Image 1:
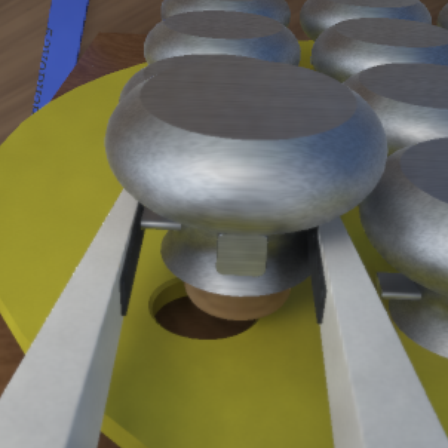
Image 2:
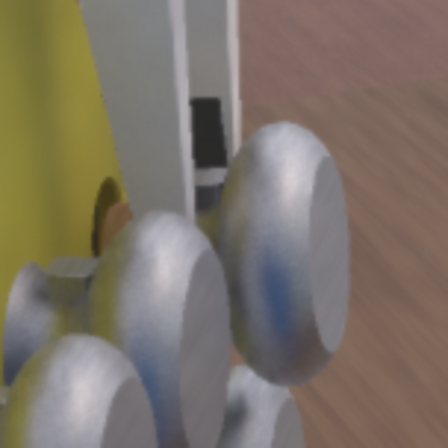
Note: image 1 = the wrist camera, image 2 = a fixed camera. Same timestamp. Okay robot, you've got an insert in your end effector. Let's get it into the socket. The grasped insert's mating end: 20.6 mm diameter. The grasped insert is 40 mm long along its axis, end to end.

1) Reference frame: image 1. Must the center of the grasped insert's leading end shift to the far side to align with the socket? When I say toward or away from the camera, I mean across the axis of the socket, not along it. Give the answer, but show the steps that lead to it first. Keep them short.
Image 1: tip at (237, 288), socket at (205, 304)
Image 2: tip at (116, 259), socket at (108, 237)
Let g be the gap along the axis, d the offset away from image 1's camera, and s the offset to the right in image 1
s ≈ 6.1 mm
In image 1 it looks 3.3 mm out along the axis: 0.82 g + 0.58 d - 0.02 s = 3.3
In image 2 it looks 3.9 mm across the axis (down is positive): 0.93 d + 0.37 s = 3.9
Solving: g = 2.9 mm, d = 1.8 mm
So: no

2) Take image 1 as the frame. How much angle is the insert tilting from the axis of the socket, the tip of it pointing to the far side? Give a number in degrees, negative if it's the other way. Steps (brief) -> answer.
If it were straight, the insert would be seen about 56° from end-on
It's seen about 53° from end-on
Its tail end leans 56 - 53 = 3° to the near side, so its tip points to the far side
So: 3

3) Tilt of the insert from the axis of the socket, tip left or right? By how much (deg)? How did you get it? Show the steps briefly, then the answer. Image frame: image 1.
Tip at (237, 288)
30 mm back along its center line: (245, 148)
If it were straight, that would be at (246, 145)
The difference has a component of 1.2 px left
At about 5.78 px/mm, that's 1.2 / 5.78 = 0.2 mm
Its tail end leans asin(0.2 / 30) = 0° that way
So: 0 deg

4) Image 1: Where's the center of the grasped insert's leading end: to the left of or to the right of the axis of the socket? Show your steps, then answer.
Tip at (237, 288), socket at (205, 304)
Gap along the axis ≈ 2.9 mm
Pushed straight in, it lands at (236, 300)
Its miss has a component of 30.9 px right
Scale that way ≈ 5.07 px/mm
Offset = 30.9 / 5.07 = 6.1 mm
So: right
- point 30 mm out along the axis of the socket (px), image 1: (210, 163)
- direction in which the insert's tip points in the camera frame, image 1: [-0.03, 0.83, 0.56]
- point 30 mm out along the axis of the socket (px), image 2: (268, 241)
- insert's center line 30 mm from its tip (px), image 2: (277, 255)
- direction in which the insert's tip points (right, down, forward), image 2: [-0.98, 0.01, 0.18]
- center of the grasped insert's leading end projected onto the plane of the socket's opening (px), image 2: (101, 258)

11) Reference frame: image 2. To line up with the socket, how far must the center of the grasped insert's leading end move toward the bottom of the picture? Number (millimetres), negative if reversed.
-3.9
